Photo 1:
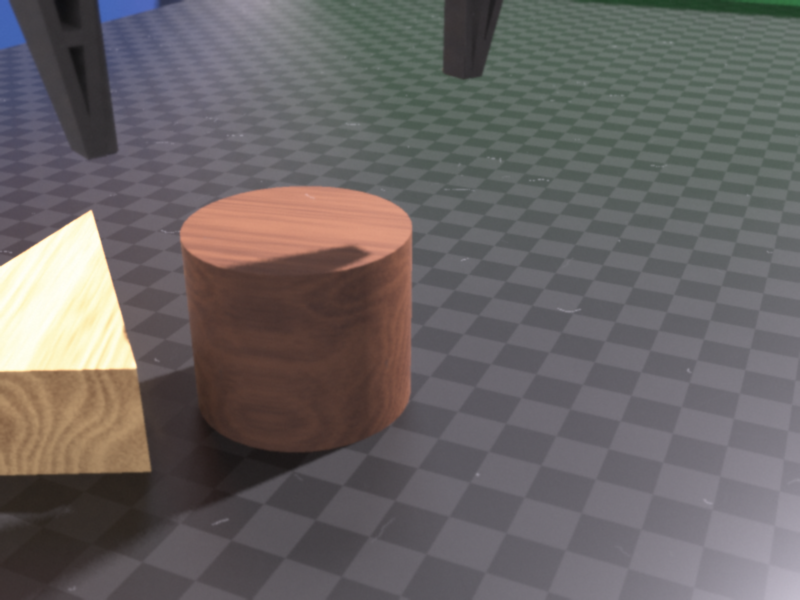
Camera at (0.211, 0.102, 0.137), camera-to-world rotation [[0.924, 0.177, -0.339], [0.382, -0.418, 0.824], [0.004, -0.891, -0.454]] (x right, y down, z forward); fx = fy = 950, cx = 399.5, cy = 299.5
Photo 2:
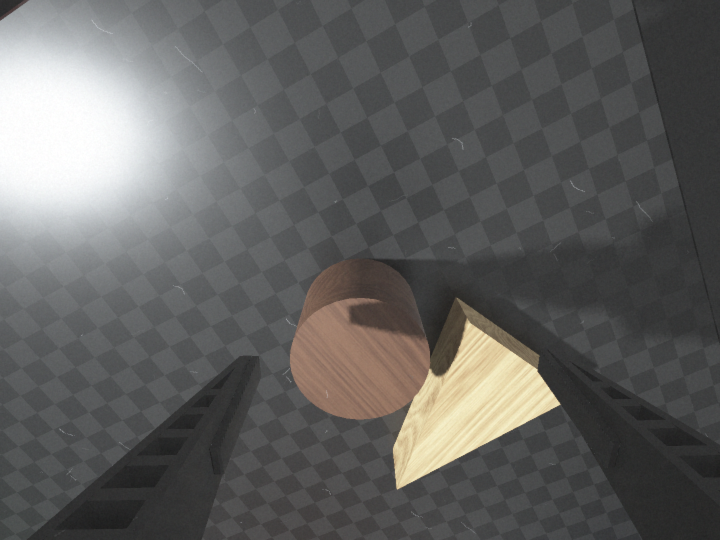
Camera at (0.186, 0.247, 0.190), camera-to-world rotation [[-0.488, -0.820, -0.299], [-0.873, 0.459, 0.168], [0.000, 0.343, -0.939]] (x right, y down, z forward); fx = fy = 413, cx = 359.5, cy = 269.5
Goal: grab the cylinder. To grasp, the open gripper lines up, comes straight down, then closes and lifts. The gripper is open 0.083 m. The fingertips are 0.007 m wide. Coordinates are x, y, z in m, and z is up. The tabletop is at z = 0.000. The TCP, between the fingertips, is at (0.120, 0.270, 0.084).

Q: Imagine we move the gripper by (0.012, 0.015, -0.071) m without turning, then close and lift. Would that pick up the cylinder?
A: No

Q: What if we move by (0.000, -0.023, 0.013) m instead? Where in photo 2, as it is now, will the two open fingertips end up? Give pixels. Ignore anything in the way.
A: (322, 356) and (640, 349)

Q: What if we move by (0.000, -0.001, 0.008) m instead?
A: (256, 380) and (551, 374)
